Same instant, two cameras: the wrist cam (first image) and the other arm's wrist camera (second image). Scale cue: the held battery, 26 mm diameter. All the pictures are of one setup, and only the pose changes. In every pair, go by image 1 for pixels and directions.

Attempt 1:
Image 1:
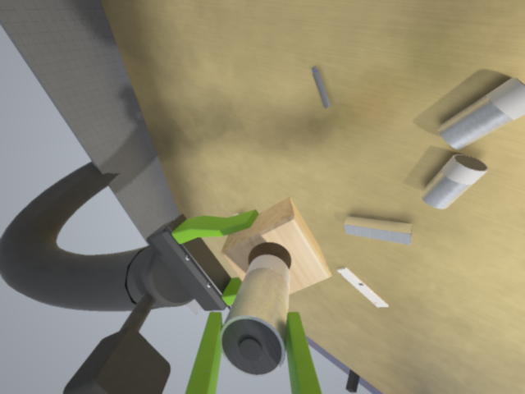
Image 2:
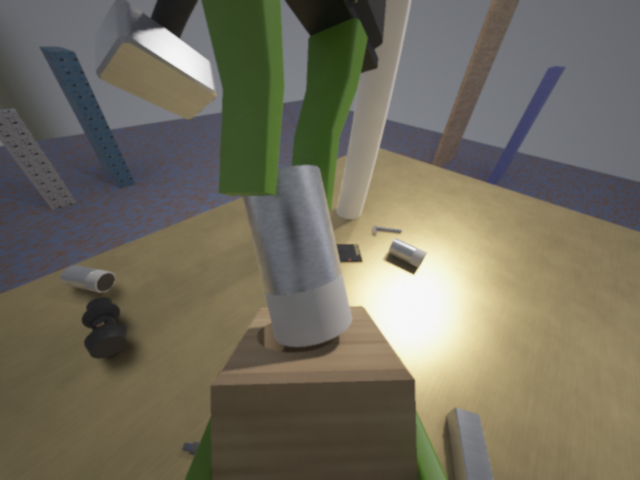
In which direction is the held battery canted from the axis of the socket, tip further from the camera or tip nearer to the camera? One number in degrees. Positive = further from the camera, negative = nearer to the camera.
+9
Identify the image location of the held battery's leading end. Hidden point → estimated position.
(268, 274)
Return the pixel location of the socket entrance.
(269, 261)
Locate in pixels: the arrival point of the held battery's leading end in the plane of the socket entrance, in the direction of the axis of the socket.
(268, 270)

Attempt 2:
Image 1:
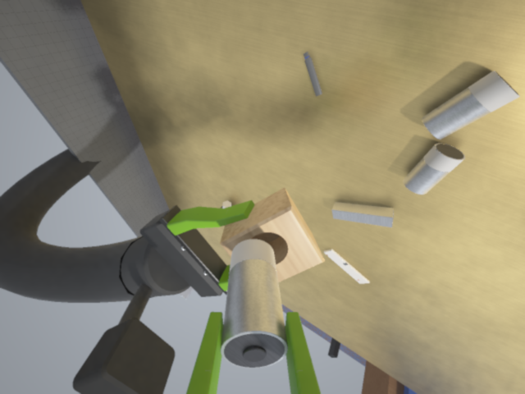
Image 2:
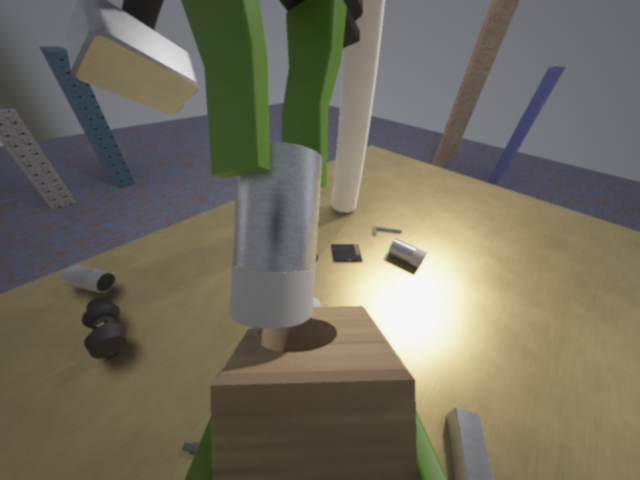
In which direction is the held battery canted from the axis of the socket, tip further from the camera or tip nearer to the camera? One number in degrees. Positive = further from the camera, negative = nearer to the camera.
-5
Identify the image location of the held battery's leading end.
(252, 255)
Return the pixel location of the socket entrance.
(267, 249)
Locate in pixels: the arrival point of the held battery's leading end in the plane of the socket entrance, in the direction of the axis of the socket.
(253, 245)

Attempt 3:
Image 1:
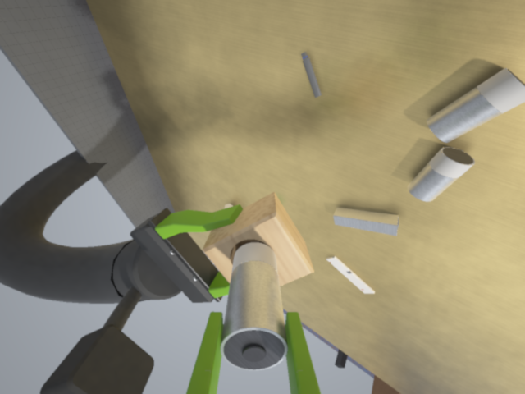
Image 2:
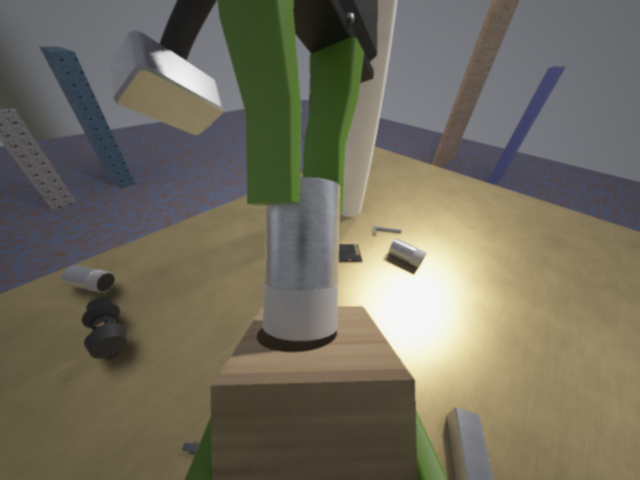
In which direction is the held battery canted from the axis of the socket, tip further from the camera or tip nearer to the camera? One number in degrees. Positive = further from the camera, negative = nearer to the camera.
-1
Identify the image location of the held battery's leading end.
(254, 259)
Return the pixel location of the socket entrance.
(251, 257)
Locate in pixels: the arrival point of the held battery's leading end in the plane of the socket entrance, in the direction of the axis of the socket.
(255, 257)

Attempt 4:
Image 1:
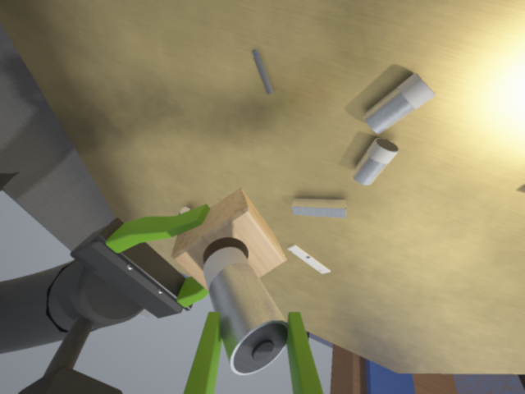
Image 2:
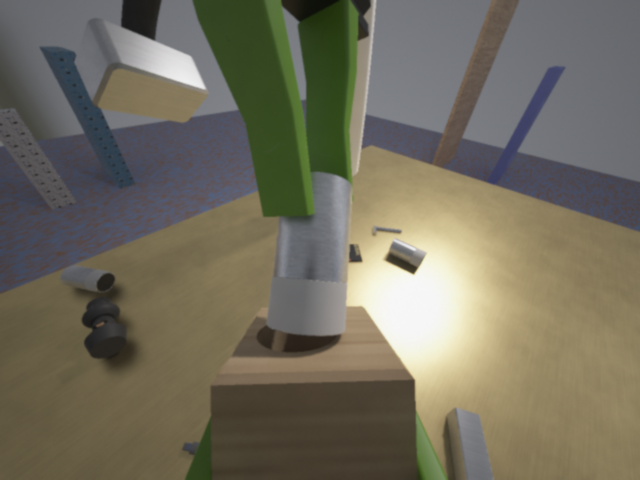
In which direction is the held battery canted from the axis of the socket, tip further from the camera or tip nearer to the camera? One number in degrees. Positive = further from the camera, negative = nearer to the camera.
+1
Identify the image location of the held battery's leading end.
(225, 265)
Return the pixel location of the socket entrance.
(226, 256)
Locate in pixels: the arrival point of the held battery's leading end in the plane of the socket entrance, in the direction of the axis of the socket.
(224, 262)

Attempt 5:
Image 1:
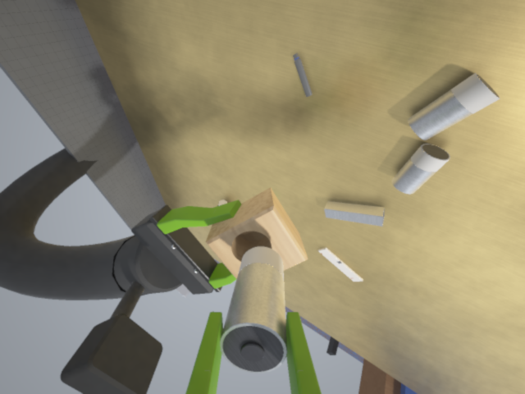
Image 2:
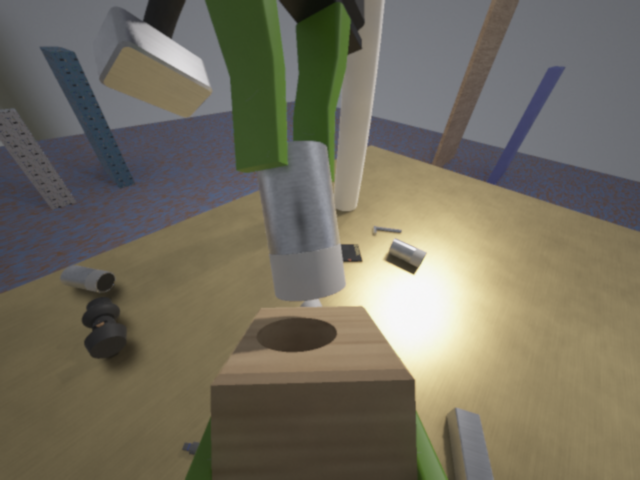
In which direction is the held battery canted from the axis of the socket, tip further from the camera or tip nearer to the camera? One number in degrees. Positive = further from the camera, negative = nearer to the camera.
+5
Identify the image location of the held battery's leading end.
(262, 264)
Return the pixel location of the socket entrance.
(251, 248)
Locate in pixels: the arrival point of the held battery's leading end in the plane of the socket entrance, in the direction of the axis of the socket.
(261, 250)

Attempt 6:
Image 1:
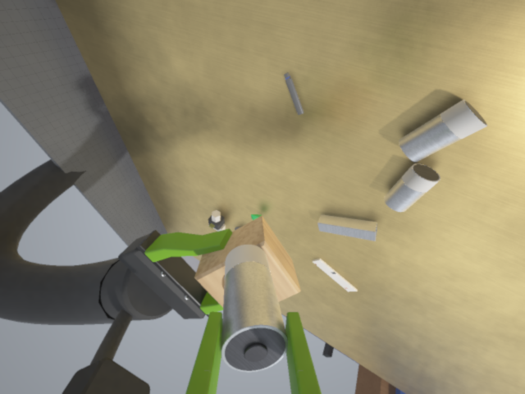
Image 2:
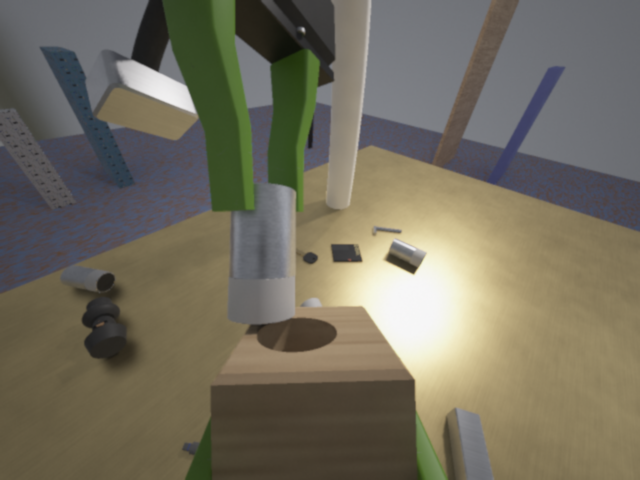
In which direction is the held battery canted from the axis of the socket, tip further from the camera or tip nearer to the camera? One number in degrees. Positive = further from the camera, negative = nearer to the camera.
+2
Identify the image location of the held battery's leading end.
(246, 261)
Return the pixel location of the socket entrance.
(242, 282)
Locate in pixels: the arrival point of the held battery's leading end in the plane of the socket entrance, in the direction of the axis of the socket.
(246, 259)
